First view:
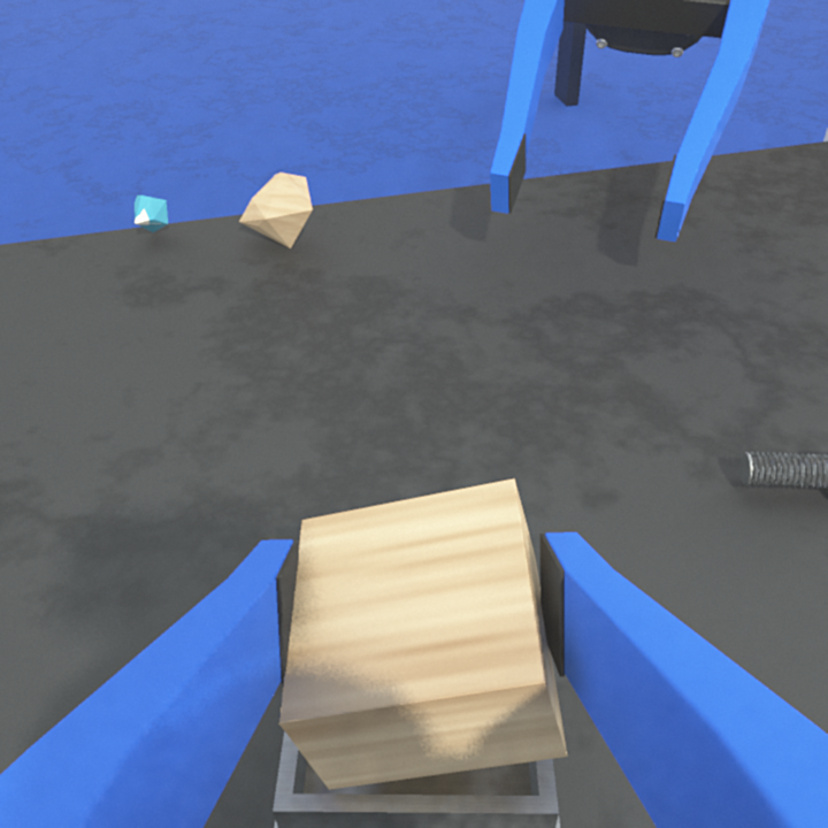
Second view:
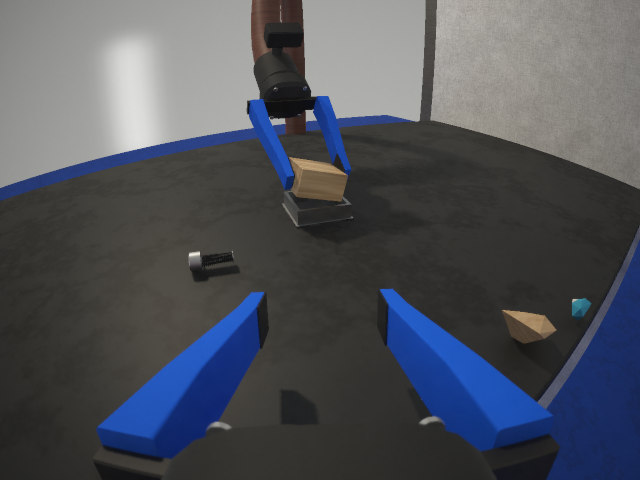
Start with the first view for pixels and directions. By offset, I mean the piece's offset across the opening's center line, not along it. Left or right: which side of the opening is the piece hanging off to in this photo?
right

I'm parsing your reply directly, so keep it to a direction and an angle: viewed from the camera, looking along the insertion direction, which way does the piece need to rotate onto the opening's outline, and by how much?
clockwise 2°

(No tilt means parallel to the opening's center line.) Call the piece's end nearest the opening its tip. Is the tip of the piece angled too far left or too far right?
Too far right

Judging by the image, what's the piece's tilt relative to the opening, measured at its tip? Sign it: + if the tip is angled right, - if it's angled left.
14°
